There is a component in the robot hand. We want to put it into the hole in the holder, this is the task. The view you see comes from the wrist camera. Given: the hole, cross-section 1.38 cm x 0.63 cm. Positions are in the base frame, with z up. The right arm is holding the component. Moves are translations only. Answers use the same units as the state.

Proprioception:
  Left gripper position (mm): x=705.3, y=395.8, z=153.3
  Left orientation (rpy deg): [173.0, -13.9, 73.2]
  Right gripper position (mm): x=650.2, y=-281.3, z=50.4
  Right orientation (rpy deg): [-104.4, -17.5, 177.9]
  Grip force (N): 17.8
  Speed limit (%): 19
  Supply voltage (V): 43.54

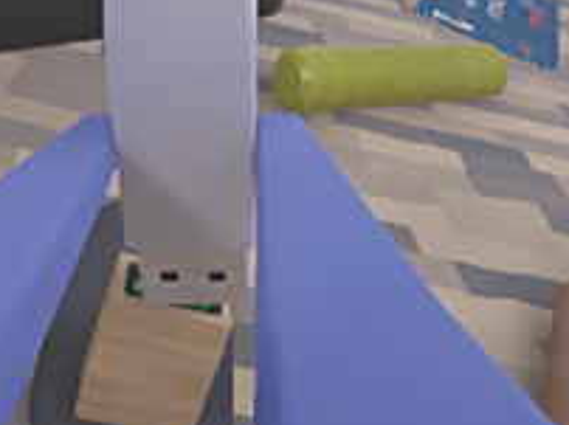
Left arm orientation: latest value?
[173.0, -13.9, 73.2]
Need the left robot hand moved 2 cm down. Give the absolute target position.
x=705.3, y=395.8, z=133.3
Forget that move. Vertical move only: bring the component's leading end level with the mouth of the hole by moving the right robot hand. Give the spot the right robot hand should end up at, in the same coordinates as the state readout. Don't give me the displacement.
x=650.2, y=-281.3, z=44.5
